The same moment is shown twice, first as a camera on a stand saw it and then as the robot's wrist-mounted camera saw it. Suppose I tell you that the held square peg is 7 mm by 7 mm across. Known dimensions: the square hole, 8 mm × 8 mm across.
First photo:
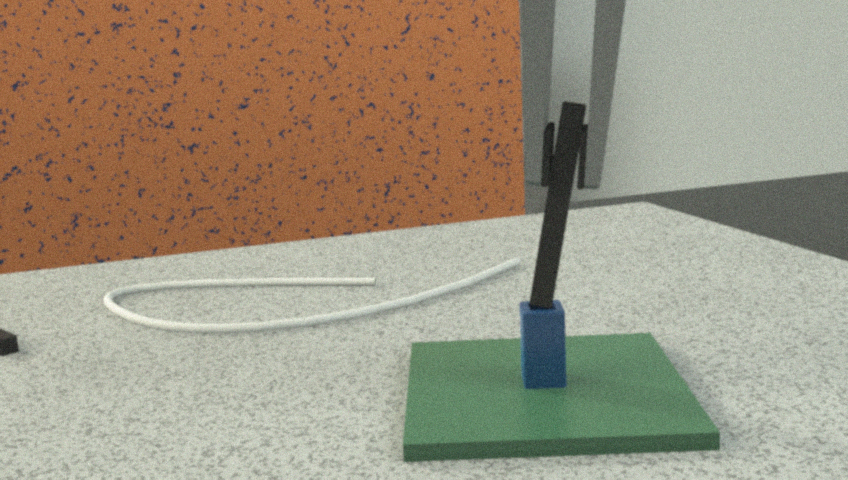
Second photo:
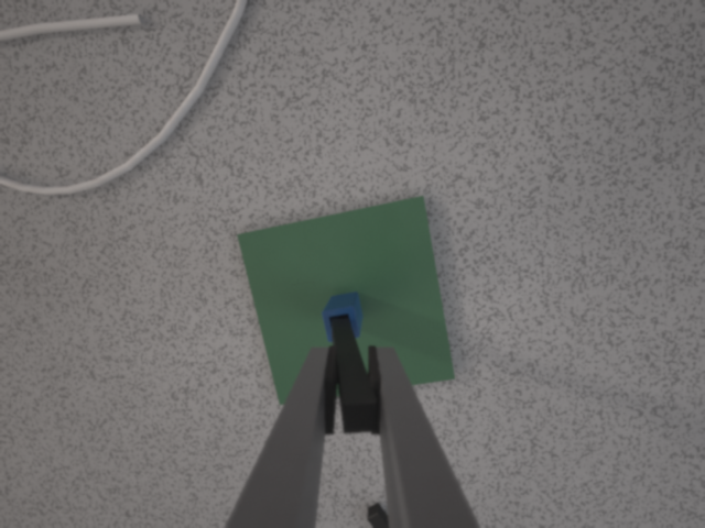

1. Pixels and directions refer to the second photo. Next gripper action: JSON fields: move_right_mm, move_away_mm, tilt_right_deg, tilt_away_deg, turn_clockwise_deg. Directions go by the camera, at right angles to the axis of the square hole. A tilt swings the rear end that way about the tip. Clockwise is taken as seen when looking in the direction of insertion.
{"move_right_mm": -0.1, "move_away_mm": -0.8, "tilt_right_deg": -9, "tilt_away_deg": 6, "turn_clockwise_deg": -12}
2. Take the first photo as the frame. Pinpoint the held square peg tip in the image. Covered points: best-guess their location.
(540, 304)
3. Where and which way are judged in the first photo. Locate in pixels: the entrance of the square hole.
(541, 306)
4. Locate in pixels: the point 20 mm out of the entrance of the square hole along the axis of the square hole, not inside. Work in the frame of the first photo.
(540, 245)
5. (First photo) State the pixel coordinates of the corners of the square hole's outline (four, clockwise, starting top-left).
(528, 303), (552, 302), (555, 309), (530, 310)
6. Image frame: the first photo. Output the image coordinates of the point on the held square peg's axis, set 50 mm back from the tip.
(566, 149)
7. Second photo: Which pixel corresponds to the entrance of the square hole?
(340, 324)
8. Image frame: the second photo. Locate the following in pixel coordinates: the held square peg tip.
(340, 327)
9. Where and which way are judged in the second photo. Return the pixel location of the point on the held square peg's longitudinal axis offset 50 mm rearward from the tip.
(353, 385)
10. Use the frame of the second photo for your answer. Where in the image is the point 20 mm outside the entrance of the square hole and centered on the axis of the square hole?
(334, 343)
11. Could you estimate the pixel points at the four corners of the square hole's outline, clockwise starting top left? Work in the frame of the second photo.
(329, 316), (348, 313), (352, 332), (333, 335)
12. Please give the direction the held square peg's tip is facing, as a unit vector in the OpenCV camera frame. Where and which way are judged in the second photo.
[-0.10, -0.11, 0.99]
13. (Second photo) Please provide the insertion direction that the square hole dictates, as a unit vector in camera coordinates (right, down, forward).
[0.08, -0.15, 0.99]
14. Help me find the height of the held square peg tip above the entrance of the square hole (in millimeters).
1 mm
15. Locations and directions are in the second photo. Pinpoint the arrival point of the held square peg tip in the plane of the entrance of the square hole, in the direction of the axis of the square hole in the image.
(340, 326)
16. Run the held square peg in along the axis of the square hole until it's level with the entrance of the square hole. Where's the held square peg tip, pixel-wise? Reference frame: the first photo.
(541, 306)
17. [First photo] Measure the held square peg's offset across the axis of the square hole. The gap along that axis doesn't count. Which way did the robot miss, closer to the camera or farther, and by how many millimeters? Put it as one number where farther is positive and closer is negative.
-1 mm
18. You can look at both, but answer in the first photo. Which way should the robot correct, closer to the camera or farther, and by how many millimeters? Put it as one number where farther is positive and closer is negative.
+1 mm
